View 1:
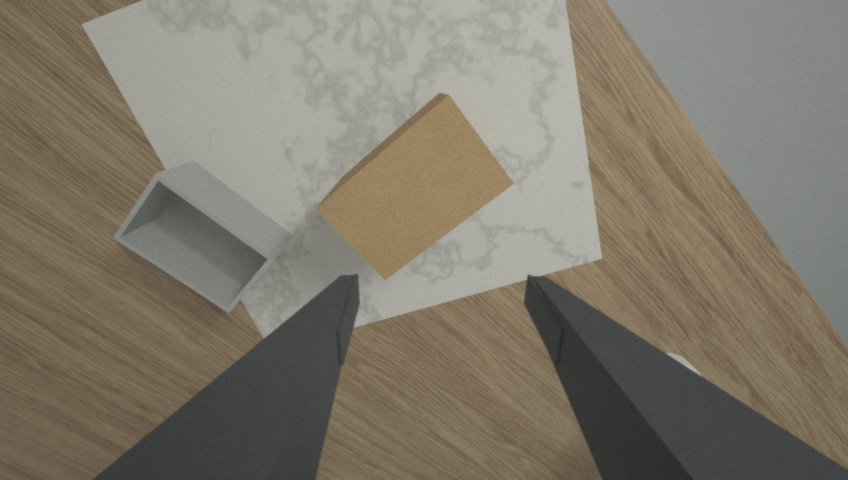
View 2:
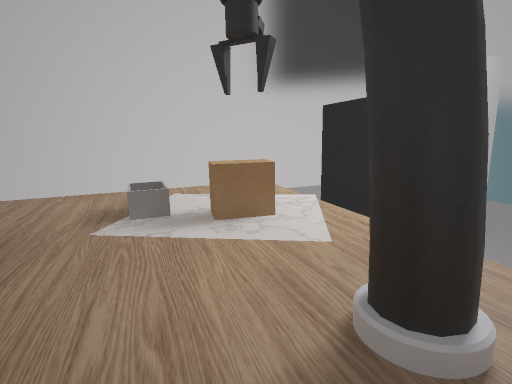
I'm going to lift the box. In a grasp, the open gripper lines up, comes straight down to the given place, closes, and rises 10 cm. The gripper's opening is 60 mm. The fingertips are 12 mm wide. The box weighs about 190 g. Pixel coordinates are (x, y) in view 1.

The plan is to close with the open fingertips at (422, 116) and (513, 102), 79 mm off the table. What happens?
A finger hits the box on the way in.
